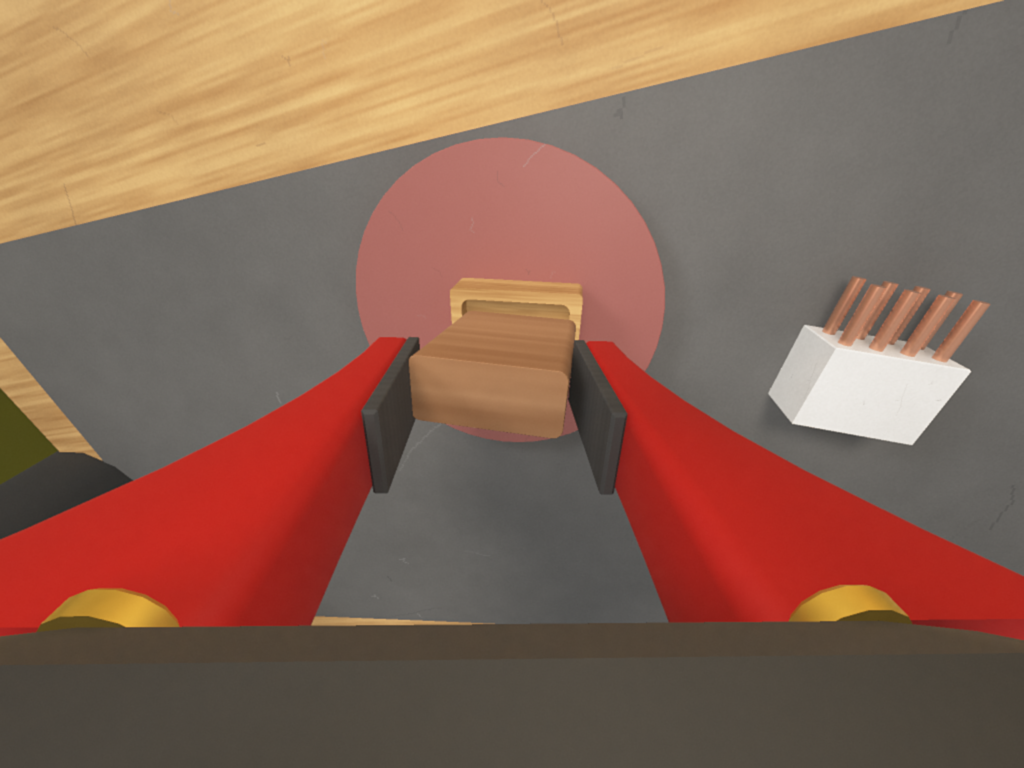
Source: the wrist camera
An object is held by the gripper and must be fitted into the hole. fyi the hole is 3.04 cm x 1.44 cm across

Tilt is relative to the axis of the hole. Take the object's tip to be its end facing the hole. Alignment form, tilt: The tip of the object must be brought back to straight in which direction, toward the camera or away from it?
The tip must be brought back 5° toward the camera.
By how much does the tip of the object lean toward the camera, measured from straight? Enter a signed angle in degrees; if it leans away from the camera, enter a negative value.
-5°
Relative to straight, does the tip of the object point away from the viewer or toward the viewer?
away
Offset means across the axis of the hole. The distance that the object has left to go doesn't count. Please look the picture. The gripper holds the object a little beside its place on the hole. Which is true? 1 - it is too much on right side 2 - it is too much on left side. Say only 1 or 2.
1
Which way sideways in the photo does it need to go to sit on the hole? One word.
left
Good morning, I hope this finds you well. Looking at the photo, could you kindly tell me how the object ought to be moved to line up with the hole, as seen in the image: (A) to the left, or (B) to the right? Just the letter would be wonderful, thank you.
A
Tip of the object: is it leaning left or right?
Right.
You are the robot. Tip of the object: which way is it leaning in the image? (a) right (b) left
a
